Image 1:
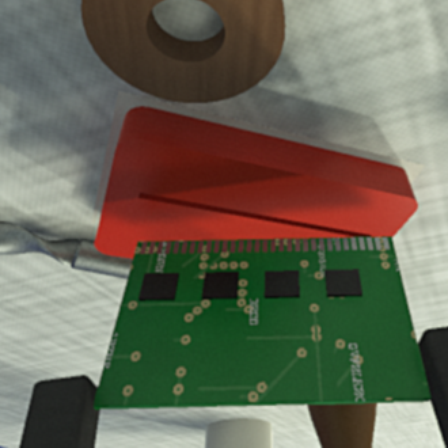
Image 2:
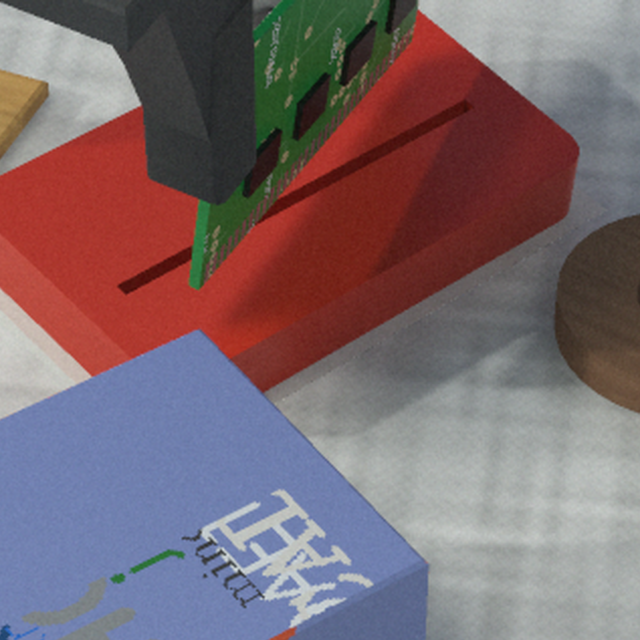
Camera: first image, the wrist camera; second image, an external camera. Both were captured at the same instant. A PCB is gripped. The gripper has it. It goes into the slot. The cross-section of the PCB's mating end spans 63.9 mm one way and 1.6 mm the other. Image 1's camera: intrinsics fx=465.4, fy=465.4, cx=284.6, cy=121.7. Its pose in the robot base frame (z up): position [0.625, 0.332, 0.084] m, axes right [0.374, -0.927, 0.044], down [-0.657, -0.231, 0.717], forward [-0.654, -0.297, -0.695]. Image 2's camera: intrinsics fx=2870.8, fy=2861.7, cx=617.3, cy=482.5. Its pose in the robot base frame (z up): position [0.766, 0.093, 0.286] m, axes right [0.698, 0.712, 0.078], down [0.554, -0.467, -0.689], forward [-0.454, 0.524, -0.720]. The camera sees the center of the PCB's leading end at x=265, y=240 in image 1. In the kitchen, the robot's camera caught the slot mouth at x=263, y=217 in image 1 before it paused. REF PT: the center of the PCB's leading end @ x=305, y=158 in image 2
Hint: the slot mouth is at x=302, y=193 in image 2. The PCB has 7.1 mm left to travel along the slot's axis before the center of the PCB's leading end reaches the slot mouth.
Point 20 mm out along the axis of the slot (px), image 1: x=267, y=287
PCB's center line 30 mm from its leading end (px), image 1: x=263, y=362
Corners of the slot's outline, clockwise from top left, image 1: x=142, y=192, x=370, y=234, x=366, y=239, x=140, y=198
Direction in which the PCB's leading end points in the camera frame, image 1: [-0.02, -0.63, 0.78]
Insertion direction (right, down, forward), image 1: [-0.08, -0.66, 0.75]
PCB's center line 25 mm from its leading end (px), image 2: x=327, y=20
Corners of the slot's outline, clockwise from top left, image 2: x=119, y=283, x=462, y=100, x=471, y=109, x=129, y=293
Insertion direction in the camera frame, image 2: [-0.14, 0.64, 0.76]
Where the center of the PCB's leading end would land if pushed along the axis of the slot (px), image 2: x=303, y=194
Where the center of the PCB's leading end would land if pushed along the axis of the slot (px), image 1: x=264, y=217
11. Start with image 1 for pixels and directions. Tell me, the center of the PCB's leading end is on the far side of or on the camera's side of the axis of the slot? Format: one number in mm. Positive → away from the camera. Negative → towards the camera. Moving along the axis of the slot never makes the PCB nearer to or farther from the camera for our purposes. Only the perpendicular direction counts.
-0.1
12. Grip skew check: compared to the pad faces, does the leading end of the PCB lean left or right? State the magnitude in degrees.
Right, 6 degrees
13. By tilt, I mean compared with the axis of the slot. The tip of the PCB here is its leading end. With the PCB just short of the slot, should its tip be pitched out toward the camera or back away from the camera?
Out toward the camera
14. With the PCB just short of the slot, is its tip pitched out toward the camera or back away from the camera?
Back away from the camera
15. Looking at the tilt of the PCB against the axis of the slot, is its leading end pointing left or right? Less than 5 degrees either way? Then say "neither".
neither
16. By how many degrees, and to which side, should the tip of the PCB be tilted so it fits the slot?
3° to the left
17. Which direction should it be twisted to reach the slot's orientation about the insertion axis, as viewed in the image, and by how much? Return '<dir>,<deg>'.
clockwise,22
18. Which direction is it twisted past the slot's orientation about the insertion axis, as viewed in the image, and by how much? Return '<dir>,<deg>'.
counterclockwise,22
